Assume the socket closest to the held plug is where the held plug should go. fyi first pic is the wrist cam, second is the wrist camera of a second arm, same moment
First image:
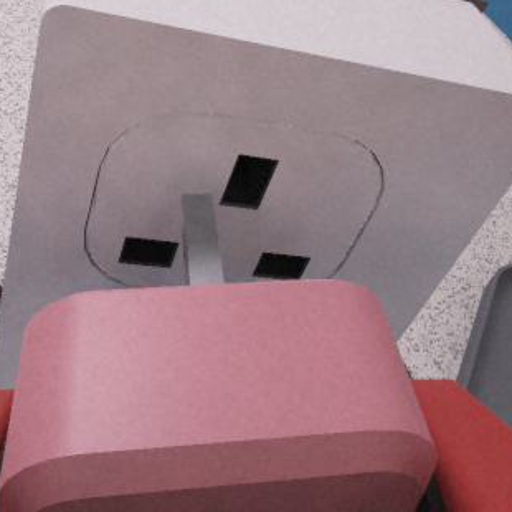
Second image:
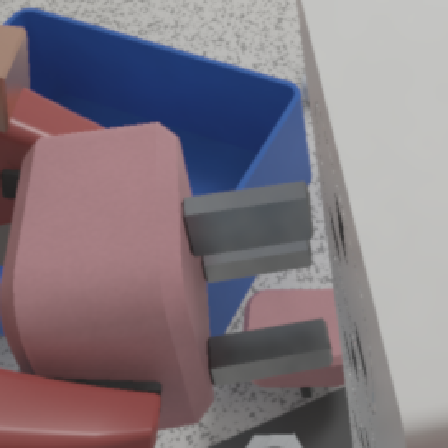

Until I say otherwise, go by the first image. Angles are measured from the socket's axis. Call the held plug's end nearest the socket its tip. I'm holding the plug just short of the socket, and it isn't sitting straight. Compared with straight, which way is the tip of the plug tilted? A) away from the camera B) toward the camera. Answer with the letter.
A

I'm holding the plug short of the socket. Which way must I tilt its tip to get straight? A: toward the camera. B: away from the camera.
A

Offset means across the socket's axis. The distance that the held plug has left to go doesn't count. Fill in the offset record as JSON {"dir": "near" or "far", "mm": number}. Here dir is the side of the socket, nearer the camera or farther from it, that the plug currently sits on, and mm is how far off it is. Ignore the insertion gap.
{"dir": "far", "mm": 1.5}

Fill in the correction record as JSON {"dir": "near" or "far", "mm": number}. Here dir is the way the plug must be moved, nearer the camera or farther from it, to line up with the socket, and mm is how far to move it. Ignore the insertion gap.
{"dir": "near", "mm": 1.5}

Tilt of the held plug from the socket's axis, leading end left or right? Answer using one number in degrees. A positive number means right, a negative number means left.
0

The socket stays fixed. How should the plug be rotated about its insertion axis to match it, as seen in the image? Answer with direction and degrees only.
clockwise 13 degrees
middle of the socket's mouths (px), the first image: [233, 218]
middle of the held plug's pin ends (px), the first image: [195, 250]
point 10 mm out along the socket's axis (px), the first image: [242, 271]
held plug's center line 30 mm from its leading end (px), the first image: [214, 450]
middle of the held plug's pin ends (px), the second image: [314, 247]
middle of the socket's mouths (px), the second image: [344, 258]
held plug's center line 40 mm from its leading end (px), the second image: [43, 289]
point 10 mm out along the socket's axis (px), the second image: [276, 271]
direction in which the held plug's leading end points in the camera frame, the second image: [0.98, -0.15, 0.16]
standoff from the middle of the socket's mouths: 3.8 mm
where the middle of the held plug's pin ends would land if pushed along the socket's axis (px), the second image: [338, 242]
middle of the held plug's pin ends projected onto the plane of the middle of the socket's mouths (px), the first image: [193, 230]
